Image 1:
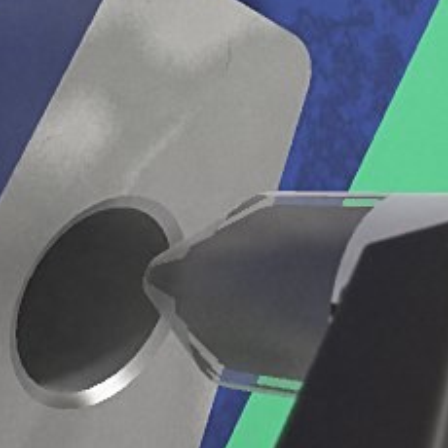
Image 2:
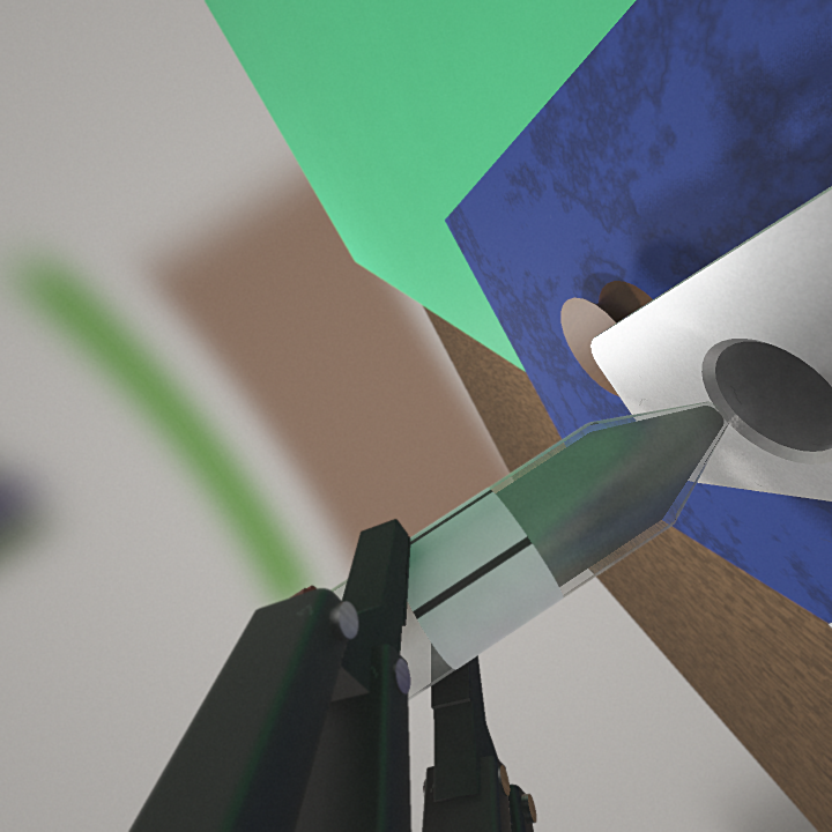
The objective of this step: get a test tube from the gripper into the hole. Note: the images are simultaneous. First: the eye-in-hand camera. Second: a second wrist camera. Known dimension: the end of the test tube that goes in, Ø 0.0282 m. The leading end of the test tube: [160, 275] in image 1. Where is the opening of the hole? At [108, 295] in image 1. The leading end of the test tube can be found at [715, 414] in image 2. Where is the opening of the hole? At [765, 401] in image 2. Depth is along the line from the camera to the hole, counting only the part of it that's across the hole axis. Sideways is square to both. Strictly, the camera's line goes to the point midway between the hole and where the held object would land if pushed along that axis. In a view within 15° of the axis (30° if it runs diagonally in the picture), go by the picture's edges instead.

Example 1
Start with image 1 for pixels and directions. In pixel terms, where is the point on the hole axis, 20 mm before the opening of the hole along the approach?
[183, 300]
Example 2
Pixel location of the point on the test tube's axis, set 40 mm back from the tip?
[326, 289]
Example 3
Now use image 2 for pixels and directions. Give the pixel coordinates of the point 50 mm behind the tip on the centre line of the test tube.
[536, 531]
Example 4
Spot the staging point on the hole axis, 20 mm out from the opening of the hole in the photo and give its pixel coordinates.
[691, 450]
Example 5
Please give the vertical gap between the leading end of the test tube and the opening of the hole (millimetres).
9 mm
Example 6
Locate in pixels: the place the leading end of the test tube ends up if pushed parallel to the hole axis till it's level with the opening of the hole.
[746, 394]
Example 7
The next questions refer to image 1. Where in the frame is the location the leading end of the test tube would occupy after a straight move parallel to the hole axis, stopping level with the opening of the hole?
[129, 273]
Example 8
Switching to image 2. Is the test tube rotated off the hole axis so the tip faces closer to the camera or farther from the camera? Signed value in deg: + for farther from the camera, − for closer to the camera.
1
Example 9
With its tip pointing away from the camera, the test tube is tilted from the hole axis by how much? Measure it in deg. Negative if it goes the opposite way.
1
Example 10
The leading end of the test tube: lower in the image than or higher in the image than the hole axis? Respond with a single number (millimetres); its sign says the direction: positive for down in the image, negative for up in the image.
-4
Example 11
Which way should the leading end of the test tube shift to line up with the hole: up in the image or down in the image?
Down
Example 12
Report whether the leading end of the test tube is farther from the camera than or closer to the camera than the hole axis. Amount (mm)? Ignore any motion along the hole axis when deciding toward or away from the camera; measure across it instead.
Farther, 3 mm
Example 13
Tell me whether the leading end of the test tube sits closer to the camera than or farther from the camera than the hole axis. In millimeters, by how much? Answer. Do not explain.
Farther, 3 mm
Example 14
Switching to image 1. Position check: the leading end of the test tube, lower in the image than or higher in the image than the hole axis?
Higher
